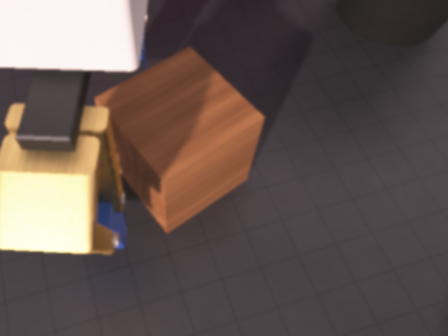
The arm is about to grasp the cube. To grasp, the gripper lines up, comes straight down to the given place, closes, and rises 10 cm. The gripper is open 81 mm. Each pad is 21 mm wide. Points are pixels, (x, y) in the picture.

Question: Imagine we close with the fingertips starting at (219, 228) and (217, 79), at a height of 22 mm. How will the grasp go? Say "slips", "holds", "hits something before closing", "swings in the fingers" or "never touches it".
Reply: slips
